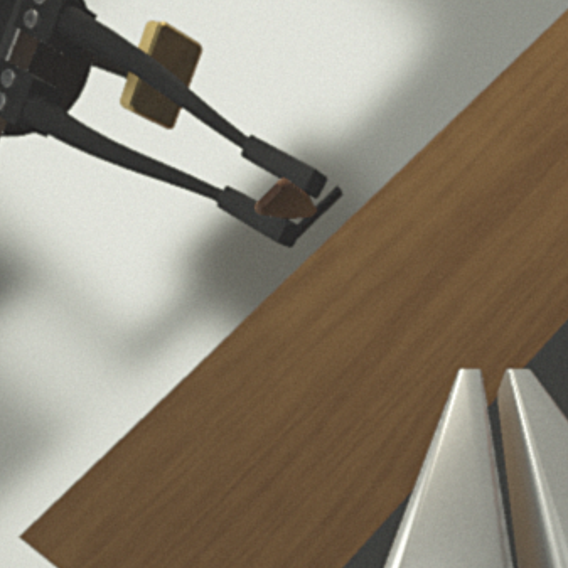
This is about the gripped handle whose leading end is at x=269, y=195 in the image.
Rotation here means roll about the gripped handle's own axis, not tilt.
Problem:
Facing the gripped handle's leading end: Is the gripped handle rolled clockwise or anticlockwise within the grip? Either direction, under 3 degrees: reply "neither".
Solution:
clockwise

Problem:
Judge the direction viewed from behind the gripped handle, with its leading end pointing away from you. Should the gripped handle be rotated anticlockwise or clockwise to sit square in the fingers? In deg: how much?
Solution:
clockwise, 18 degrees

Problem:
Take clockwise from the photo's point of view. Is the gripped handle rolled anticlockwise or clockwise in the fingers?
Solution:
clockwise

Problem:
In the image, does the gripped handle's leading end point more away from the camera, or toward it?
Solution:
toward

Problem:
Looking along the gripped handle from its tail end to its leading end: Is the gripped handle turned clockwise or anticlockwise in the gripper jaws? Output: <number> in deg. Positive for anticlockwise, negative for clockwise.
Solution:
18
